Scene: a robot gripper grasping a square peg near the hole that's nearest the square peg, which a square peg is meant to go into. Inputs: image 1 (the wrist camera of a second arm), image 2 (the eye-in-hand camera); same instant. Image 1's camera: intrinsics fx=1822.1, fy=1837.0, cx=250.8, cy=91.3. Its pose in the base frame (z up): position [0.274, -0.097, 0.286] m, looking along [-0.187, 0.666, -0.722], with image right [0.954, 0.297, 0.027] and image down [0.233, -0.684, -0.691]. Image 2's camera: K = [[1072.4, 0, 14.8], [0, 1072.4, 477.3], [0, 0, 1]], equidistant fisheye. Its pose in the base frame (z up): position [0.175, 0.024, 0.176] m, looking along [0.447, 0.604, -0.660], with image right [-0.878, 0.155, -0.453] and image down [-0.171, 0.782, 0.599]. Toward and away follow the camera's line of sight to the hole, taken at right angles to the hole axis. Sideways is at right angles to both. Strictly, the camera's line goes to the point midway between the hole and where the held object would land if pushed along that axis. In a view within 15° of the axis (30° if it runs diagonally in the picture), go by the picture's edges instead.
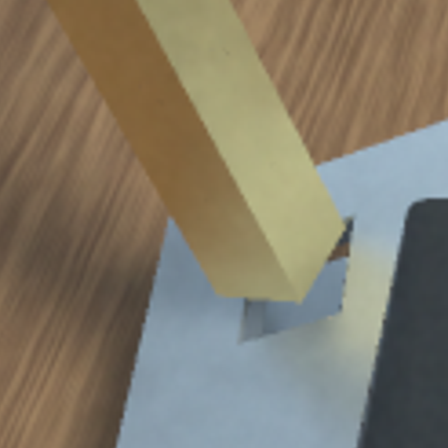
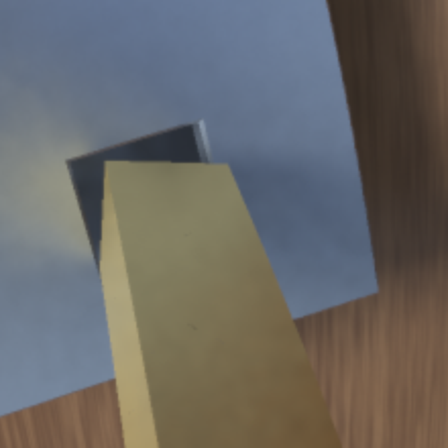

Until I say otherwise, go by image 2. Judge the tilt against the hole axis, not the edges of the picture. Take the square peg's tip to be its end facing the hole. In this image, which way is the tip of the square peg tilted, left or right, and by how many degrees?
Right, 7 degrees
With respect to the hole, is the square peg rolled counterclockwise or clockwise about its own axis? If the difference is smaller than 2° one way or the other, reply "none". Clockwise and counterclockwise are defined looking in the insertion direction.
Clockwise
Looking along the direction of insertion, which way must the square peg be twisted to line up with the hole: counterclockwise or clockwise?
counterclockwise
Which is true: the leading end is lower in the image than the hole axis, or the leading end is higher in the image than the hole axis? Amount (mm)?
Lower, 1 mm
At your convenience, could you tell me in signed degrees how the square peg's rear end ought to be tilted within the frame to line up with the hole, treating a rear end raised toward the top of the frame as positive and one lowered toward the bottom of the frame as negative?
+9°
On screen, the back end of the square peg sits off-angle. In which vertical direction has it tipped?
Down
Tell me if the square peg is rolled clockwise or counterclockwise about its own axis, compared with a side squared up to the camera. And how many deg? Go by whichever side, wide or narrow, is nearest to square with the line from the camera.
Clockwise, 18°
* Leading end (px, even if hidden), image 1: [283, 264]
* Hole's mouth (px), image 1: [296, 279]
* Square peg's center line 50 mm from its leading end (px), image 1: [156, 32]
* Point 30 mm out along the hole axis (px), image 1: [192, 169]
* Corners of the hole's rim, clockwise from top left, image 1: [256, 249], [351, 218], [338, 311], [240, 340]
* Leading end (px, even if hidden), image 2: [162, 214]
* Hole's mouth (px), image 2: [152, 204]
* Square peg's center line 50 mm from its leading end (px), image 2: [218, 430]
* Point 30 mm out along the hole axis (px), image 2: [214, 275]
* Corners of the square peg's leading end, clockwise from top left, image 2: [109, 163], [221, 166], [210, 263], [104, 261]
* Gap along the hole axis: 3 mm
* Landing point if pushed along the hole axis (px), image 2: [156, 208]
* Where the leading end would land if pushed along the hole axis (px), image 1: [294, 276]
